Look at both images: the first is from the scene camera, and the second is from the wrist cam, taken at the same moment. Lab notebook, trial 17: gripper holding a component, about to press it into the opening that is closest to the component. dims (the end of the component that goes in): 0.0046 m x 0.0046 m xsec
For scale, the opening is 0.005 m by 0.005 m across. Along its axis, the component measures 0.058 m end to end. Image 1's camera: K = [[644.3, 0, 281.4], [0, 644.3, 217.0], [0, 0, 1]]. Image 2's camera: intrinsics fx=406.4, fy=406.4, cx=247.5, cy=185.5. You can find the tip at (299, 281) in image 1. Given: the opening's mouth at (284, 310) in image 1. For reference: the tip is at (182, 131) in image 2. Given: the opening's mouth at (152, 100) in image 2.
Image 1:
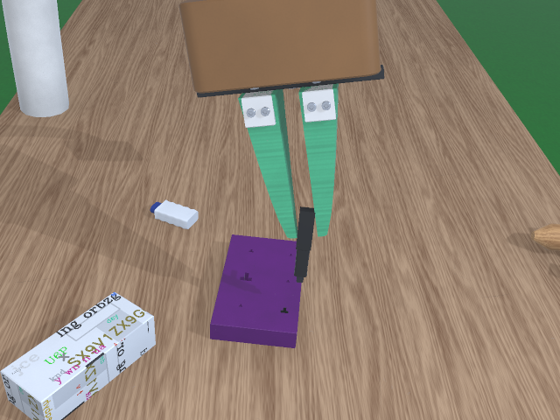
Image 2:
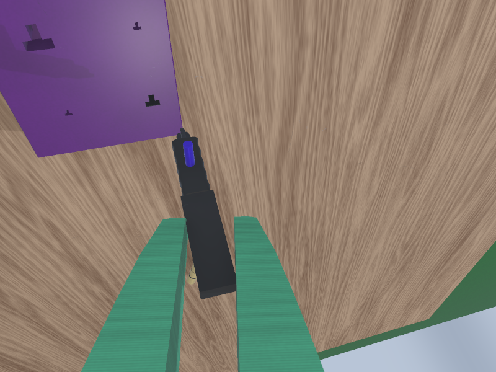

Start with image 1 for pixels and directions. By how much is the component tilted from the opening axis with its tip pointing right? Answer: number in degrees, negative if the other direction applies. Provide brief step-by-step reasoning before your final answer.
Tip at (299, 281)
50 mm back along its center line: (306, 220)
If it were straight, that would be at (306, 220)
The difference has a component of 0.0 px left
At about 1.62 px/mm, that's 0.0 / 1.62 = 0.0 mm
Its rear end leans asin(0.0 / 50) = 0° that way
Answer: 0
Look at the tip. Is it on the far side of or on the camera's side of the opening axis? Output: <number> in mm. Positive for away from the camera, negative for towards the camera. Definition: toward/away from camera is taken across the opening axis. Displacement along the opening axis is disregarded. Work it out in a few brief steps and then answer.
Image 1: tip at (299, 281), opening at (284, 310)
Image 2: tip at (182, 131), opening at (152, 100)
Let g be the gap along the axis, d the offset away from image 1's camera, and s the offset to the right in image 1
s ≈ 8.0 mm
In image 1 it looks 20.0 mm out along the axis: 0.72 g + 0.69 d - 0.01 s = 20.0
In image 2 it looks 11.2 mm out along the axis: 0.64 g - 0.77 d - 0.01 s = 11.2
Solving: g = 23.3 mm, d = 4.7 mm
Answer: 4.7
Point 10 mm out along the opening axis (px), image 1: (285, 299)
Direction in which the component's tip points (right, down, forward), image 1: [-0.07, 0.81, 0.58]
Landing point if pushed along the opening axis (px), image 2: (172, 87)
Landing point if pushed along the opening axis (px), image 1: (296, 306)
